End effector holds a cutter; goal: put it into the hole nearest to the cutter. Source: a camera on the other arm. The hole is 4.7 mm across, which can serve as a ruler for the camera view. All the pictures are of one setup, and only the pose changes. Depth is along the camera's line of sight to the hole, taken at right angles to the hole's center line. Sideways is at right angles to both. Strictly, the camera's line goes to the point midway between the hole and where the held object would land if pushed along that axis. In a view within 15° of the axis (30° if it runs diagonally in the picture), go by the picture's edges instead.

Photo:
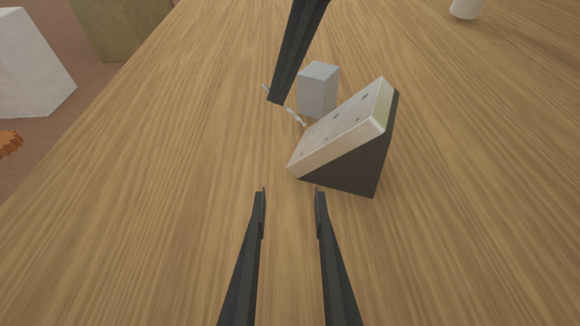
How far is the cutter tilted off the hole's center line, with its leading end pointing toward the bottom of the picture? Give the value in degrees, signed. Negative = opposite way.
0.0
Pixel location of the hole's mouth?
(312, 132)
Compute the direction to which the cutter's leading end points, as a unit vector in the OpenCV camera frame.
[0.72, 0.63, 0.27]
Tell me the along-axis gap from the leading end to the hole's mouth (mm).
9

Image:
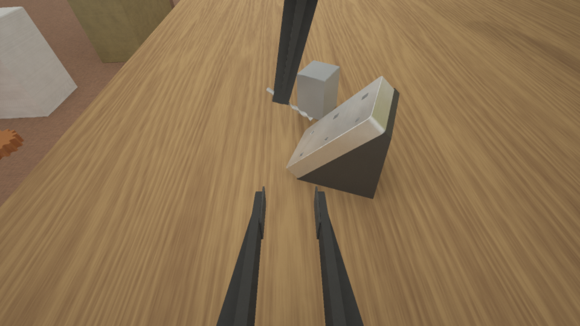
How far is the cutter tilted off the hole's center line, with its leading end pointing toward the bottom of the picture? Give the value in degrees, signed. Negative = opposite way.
-8.7
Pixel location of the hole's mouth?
(312, 132)
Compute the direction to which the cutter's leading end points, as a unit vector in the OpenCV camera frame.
[0.79, 0.58, -0.18]
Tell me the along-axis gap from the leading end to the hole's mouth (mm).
9

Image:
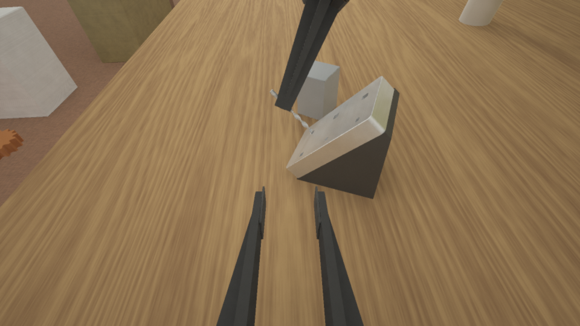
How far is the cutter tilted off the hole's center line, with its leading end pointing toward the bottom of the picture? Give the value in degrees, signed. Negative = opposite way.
1.4
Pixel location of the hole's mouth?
(312, 132)
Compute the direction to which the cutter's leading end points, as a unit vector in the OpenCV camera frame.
[0.71, 0.66, 0.24]
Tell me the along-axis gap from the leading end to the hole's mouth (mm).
1

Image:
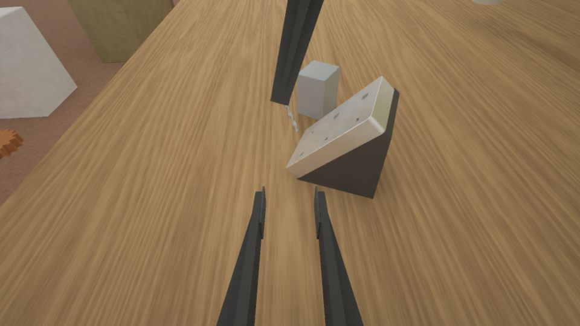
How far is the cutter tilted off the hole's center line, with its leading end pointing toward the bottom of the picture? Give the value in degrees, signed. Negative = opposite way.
18.6
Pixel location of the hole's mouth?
(312, 132)
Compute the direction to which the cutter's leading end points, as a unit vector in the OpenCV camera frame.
[0.34, 0.64, 0.69]
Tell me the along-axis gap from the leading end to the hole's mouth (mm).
12
